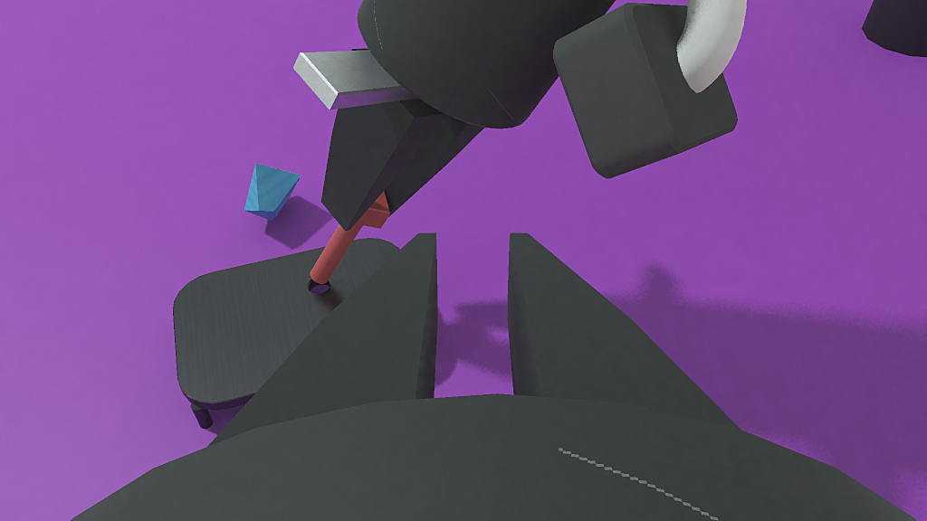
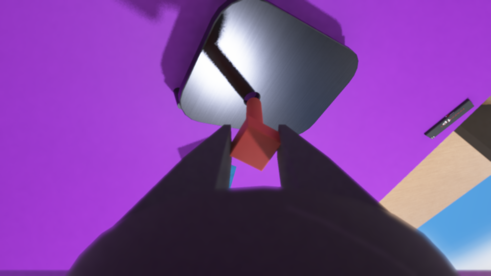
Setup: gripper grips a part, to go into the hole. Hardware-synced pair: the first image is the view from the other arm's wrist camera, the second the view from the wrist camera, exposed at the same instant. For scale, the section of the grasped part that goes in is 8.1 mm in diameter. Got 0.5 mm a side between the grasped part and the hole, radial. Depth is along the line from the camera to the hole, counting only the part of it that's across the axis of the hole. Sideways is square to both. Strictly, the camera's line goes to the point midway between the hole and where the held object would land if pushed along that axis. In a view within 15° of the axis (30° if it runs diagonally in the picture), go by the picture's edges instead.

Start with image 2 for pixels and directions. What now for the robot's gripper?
Swing the part's back end 9° to the right and 29° further from the camera, pivoting on its leading end. Move the part 0.6 mm to the right. Then guide it straight in.
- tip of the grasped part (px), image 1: [319, 276]
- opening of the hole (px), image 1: [319, 284]
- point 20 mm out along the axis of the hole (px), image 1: [312, 250]
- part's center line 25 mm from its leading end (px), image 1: [343, 237]
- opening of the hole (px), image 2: [252, 99]
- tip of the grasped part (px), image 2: [253, 104]
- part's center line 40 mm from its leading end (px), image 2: [254, 137]
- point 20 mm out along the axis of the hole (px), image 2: [266, 123]
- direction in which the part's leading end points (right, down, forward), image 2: [0.00, -0.44, 0.90]
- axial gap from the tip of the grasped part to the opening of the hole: 4.7 mm
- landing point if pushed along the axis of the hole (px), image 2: [250, 99]
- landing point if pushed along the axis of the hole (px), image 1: [320, 283]
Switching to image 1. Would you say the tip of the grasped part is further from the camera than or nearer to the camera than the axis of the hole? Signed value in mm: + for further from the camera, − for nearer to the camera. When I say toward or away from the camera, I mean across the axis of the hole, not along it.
0.3
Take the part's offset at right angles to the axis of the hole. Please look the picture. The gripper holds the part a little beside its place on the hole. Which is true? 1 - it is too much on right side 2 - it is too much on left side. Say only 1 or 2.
1
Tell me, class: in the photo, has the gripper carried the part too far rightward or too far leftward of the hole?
It has carried it too far rightward.
